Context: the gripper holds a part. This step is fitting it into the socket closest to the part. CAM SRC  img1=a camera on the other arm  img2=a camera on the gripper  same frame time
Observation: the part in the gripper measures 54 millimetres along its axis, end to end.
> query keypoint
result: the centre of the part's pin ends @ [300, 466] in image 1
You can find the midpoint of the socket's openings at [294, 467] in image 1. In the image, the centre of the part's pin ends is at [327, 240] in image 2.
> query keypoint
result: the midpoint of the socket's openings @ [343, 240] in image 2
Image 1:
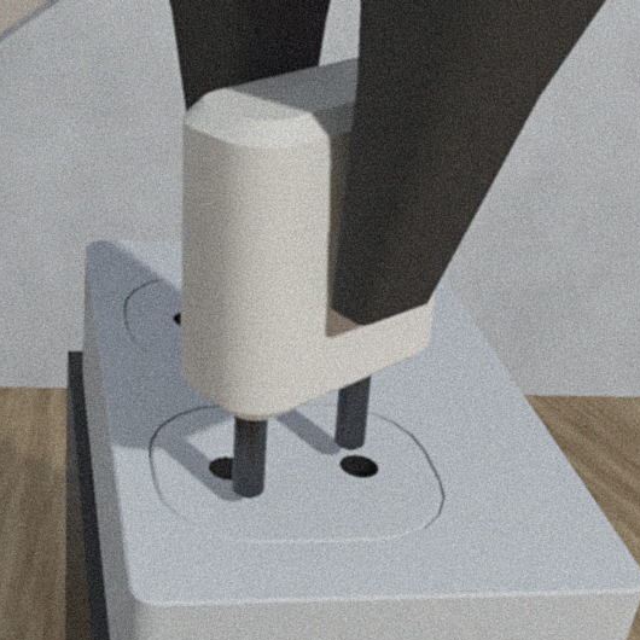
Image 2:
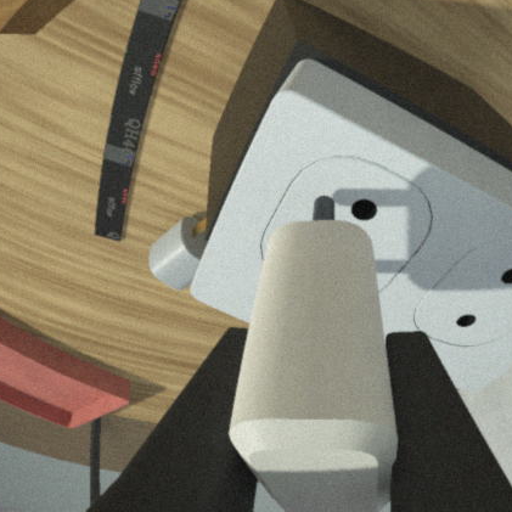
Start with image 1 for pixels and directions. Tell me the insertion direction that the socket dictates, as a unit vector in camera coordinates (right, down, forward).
[-0.05, 0.85, 0.52]

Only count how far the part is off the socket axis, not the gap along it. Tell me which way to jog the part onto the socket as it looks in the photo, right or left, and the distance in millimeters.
Left, 1 millimeter

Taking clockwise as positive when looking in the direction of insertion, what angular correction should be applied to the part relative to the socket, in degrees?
31°

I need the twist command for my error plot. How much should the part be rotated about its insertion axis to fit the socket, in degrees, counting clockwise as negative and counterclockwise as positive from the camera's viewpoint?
-31°

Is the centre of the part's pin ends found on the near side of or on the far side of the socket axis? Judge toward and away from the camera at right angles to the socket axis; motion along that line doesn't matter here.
Near side

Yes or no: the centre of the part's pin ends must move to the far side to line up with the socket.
Yes

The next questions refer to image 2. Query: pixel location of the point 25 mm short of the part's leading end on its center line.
[325, 329]

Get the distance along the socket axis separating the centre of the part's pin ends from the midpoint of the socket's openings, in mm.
3 mm

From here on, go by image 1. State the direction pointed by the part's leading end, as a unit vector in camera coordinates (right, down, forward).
[0.01, 0.87, 0.49]

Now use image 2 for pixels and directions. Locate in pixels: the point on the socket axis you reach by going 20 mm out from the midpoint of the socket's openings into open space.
[337, 306]

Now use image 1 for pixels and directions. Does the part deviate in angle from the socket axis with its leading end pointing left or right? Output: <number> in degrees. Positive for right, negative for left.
+4

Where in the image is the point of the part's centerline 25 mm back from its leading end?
[310, 305]

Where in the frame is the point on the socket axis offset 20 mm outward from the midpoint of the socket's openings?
[311, 346]

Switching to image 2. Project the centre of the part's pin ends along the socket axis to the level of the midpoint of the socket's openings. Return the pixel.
[328, 232]

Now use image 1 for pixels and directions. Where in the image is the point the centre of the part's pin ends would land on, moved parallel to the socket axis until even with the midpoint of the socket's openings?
[297, 483]
